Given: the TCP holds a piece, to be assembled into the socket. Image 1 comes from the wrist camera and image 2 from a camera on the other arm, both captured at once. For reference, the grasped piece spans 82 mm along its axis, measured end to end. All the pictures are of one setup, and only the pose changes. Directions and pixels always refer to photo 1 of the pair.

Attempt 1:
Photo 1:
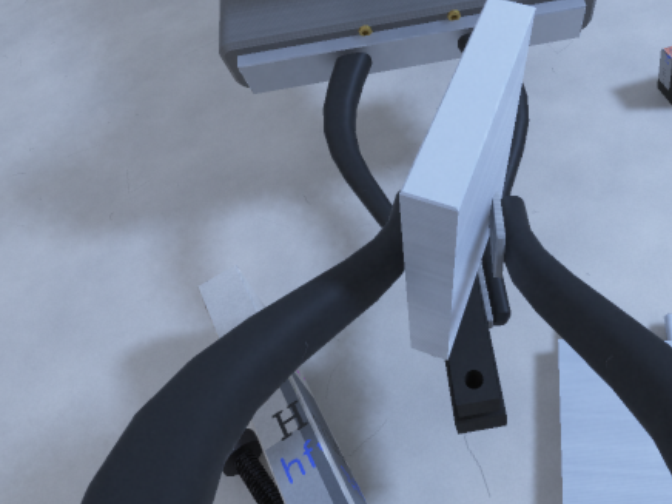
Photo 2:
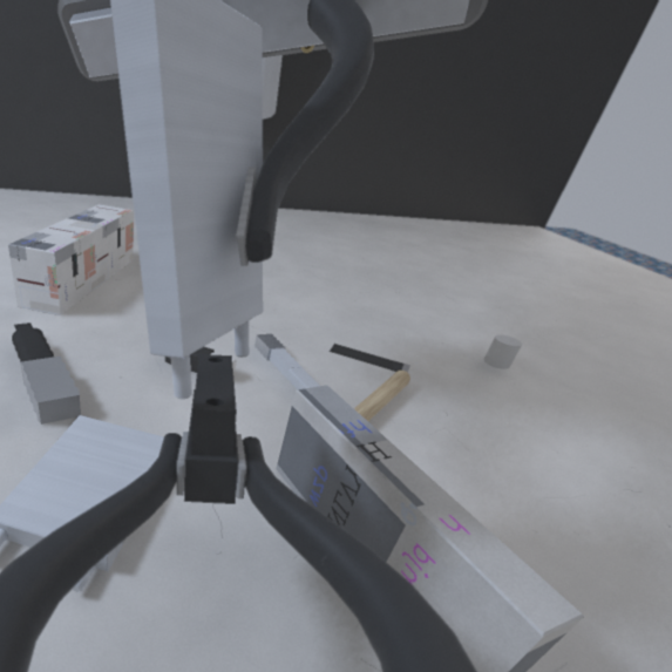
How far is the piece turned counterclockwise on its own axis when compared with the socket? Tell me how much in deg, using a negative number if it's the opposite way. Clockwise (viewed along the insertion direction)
-28
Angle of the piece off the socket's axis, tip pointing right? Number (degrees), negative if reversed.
-6
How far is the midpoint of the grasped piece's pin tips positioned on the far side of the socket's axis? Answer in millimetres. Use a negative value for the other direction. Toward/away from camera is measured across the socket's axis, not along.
6
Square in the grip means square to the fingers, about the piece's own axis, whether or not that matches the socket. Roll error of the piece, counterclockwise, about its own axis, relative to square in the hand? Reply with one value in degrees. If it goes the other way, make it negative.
-15

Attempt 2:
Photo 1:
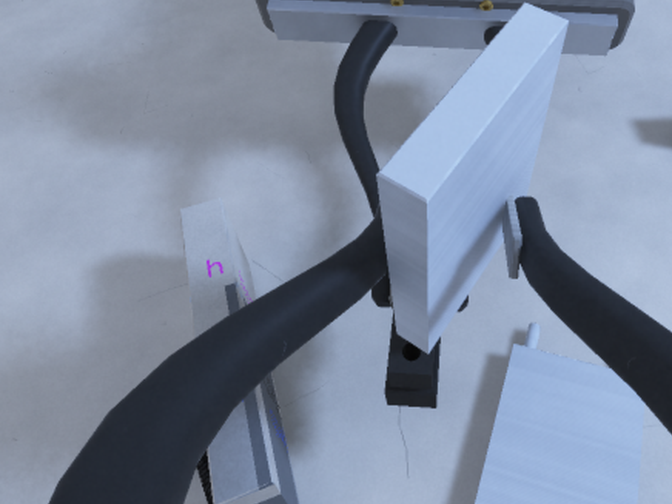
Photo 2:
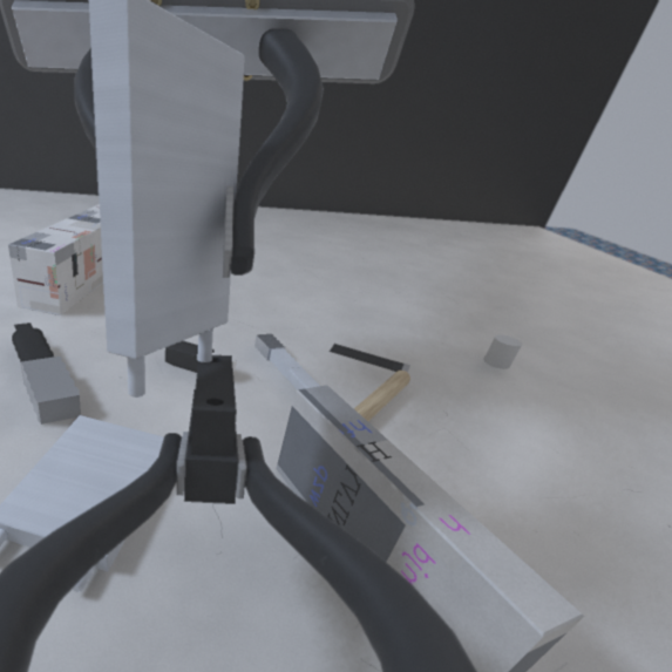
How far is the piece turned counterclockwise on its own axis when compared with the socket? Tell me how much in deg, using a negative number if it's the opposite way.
-30
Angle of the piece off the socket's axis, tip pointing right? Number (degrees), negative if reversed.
0
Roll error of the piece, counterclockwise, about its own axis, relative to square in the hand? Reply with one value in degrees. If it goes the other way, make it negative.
-30

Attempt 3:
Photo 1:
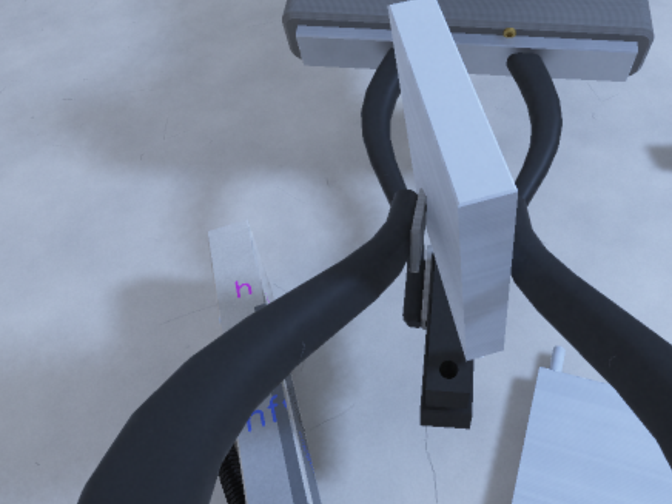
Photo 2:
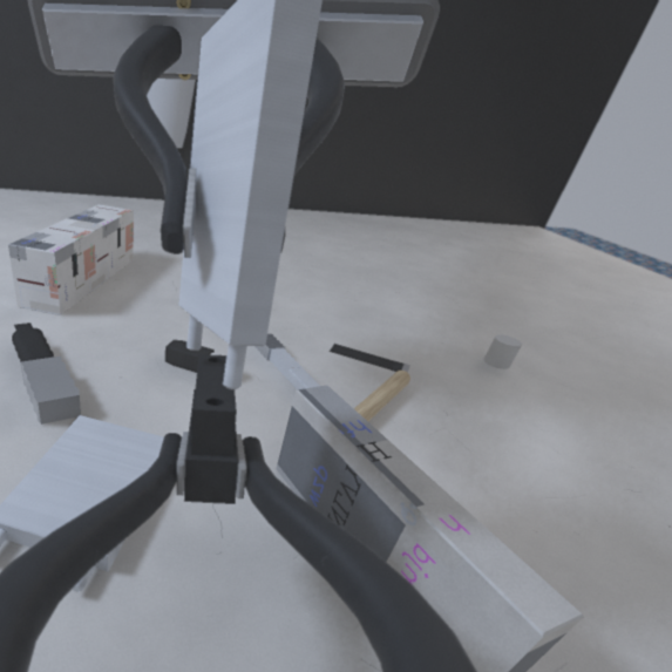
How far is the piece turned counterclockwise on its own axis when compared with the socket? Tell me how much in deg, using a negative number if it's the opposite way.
19
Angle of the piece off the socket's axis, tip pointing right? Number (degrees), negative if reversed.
4
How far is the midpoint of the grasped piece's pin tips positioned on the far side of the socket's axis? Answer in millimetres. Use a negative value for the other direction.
3
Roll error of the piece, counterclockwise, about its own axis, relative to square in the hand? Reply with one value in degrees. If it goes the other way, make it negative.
19

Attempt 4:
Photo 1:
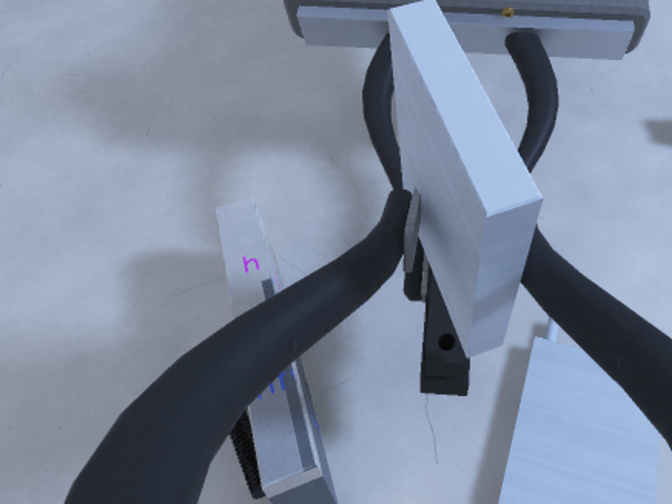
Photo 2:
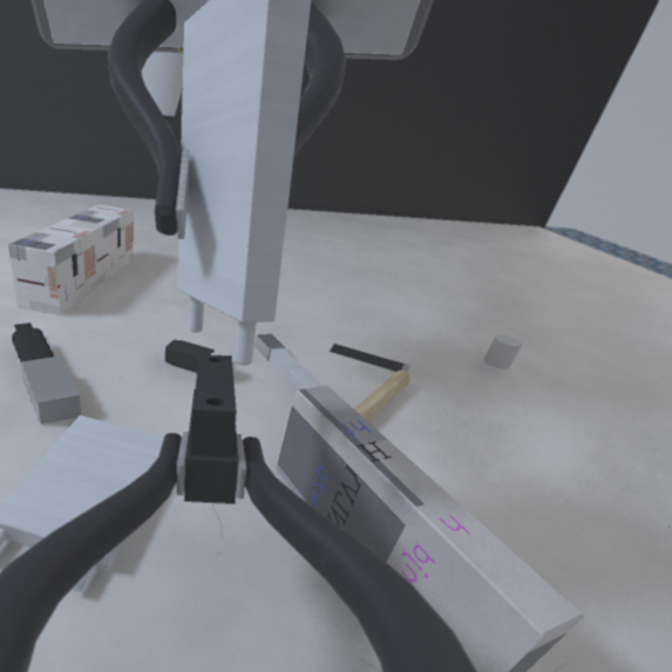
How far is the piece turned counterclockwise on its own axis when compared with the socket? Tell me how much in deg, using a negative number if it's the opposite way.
24
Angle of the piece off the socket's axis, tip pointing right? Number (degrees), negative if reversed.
0
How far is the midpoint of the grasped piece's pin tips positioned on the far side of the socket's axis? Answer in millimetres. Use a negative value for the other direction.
-5
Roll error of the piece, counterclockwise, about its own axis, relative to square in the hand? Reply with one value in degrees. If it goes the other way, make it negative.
24

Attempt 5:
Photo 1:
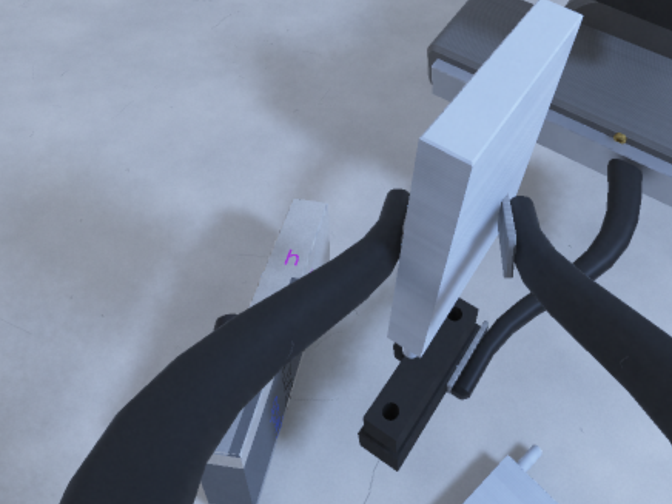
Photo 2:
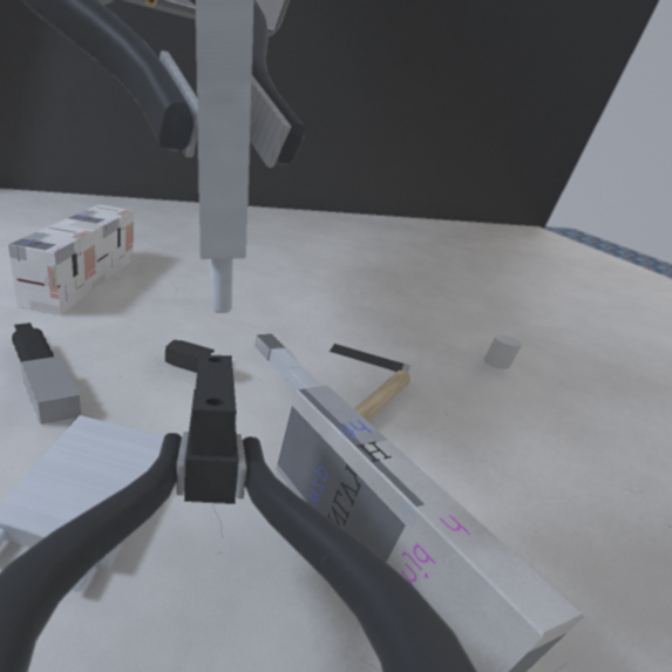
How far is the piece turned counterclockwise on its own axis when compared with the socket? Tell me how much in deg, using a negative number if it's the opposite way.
2
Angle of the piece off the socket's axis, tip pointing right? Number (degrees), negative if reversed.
-5
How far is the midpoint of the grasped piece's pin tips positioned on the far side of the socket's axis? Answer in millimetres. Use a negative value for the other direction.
7
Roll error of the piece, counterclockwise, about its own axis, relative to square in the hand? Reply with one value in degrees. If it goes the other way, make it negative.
-26

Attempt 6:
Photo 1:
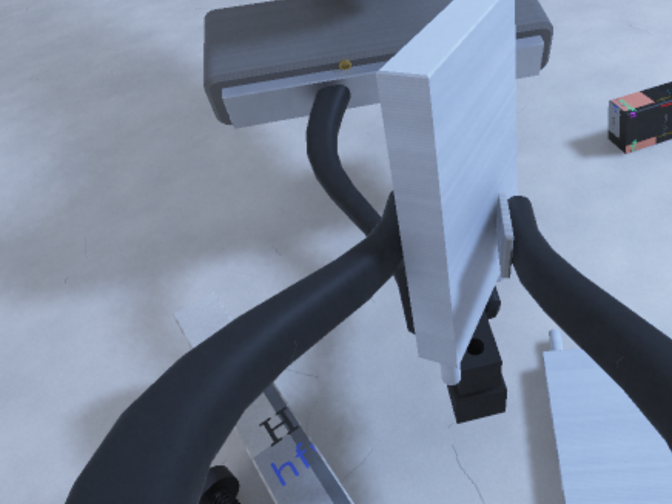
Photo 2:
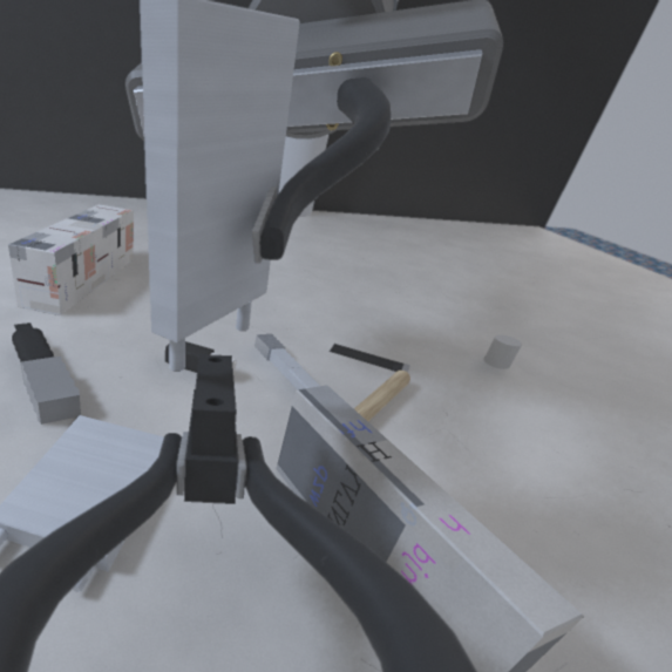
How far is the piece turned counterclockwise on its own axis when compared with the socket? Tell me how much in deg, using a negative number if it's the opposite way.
-35
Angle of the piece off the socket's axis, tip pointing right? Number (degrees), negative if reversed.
3
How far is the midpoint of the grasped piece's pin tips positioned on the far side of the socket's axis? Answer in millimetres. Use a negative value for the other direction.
-13
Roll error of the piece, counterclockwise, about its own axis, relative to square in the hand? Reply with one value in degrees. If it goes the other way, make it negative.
-19
